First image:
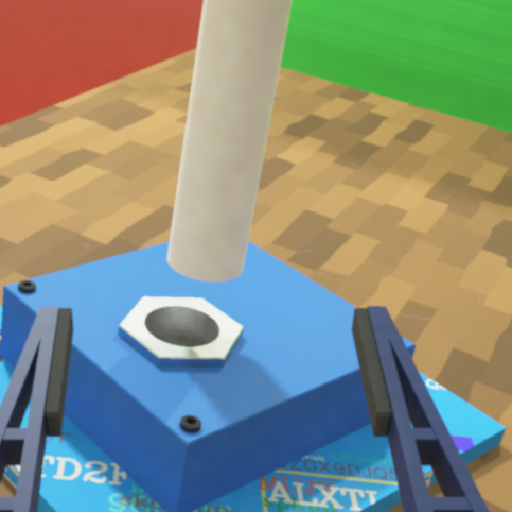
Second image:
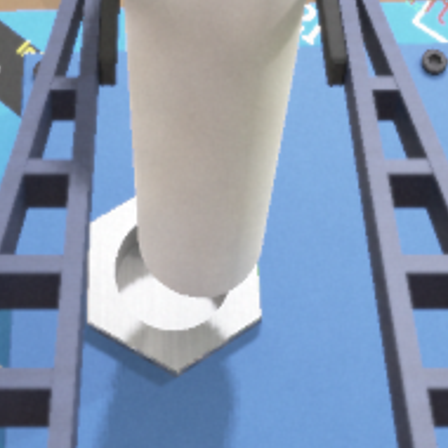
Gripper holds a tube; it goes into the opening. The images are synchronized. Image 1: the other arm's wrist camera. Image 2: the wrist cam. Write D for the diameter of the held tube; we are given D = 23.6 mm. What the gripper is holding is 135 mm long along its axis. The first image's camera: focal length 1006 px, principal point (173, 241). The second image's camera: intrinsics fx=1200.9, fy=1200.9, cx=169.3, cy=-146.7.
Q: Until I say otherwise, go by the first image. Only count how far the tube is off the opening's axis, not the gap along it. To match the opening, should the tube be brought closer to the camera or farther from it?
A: Closer

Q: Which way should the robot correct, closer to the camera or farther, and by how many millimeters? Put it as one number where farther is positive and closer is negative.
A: -3.1 mm

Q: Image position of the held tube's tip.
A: (205, 262)

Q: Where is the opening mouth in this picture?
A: (182, 325)

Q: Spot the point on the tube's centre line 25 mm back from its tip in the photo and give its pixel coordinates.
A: (217, 188)

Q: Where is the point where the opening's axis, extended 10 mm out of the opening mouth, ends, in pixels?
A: (186, 298)

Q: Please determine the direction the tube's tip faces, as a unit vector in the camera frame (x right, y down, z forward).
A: [-0.13, 0.88, 0.45]

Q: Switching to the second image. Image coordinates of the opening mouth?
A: (173, 268)

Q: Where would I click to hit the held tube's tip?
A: (200, 234)

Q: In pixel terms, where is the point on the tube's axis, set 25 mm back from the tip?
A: (203, 183)

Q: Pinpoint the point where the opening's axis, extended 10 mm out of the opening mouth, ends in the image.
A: (173, 252)

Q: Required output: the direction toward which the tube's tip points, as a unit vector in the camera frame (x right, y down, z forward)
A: [0.00, 0.60, 0.80]

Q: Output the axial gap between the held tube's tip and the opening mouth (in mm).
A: 21.7 mm

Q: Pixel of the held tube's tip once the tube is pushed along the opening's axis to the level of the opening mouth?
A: (198, 271)

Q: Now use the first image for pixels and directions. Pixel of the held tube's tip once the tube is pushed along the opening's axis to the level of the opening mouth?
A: (195, 322)
